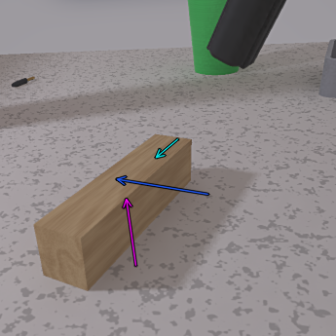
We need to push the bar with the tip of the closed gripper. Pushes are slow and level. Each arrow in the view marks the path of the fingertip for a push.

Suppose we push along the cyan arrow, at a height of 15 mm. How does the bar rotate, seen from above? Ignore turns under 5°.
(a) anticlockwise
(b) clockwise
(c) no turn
c
